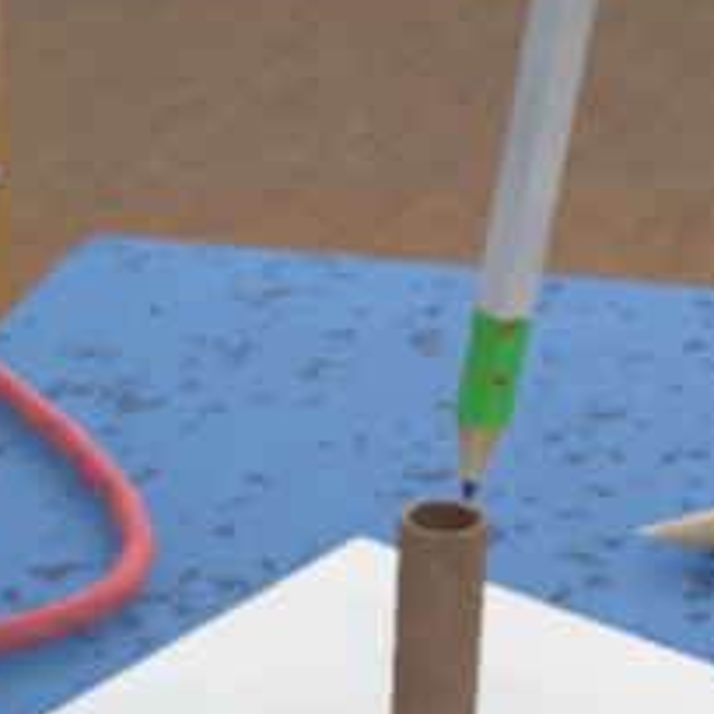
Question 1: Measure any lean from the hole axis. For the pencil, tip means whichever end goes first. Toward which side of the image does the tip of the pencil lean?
Left

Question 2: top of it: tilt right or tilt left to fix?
left

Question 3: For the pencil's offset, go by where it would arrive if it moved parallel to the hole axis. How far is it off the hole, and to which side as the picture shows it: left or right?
3 mm to the right

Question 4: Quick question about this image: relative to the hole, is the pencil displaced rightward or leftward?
It's displaced rightward.
